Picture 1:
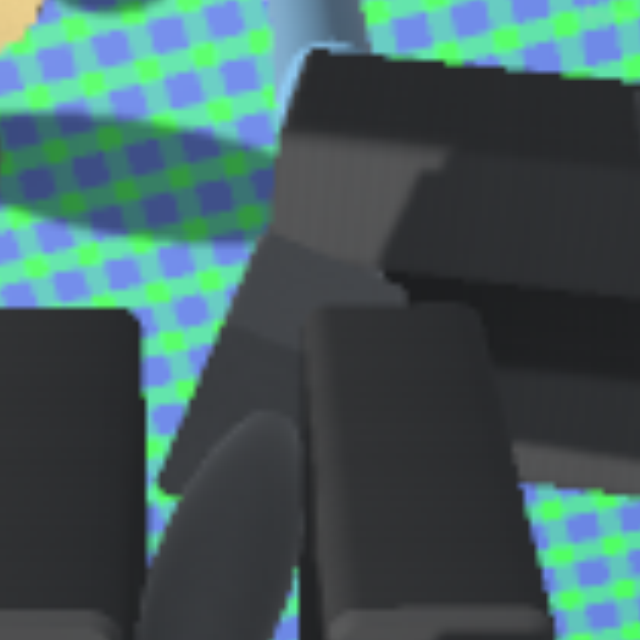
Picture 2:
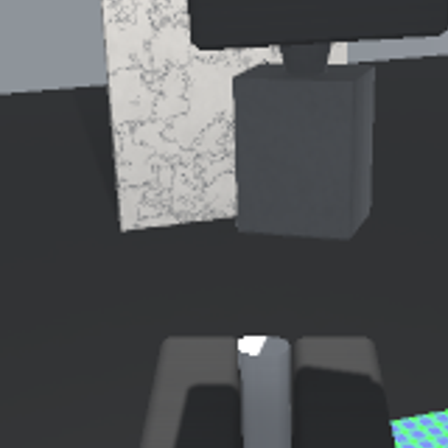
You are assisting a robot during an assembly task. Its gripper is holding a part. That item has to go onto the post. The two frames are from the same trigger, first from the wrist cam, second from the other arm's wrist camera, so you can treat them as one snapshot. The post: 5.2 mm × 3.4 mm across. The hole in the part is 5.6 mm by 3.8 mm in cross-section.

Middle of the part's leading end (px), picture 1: [301, 337]
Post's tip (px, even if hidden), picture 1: [358, 330]
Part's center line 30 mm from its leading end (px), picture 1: [216, 590]
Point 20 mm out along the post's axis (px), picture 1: [378, 481]
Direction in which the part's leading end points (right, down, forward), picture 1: [0.18, -0.50, 0.84]
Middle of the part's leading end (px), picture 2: [305, 223]
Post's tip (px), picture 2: [263, 345]
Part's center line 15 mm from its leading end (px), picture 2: [305, 56]
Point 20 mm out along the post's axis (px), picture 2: [255, 150]
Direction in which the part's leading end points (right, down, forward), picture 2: [0.02, 0.87, 0.50]
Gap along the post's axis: 10.8 mm
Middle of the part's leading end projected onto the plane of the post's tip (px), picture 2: [305, 320]
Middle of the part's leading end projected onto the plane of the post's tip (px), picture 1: [295, 263]
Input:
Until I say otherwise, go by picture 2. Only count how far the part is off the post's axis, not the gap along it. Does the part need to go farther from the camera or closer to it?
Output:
Closer to the camera, by 4.5 mm.
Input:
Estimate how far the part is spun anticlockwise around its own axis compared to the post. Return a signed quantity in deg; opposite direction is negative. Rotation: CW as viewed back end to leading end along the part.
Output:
-4
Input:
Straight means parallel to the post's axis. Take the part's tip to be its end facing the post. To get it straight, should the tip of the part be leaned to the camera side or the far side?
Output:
Lean it 10° to the far side.
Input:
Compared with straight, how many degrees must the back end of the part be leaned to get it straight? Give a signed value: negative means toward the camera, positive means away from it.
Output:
-10°
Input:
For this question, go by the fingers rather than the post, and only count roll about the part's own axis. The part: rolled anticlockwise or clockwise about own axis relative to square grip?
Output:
Clockwise
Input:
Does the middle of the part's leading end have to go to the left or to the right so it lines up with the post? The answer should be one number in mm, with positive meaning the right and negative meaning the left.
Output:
-4.4
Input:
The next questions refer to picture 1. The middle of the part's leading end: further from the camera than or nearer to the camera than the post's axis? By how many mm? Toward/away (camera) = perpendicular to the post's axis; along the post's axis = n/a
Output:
Nearer, 5.2 mm
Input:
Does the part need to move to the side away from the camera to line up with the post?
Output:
Yes
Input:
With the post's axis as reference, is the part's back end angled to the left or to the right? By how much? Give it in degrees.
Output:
Left, 9°
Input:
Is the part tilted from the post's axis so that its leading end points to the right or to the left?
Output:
Right
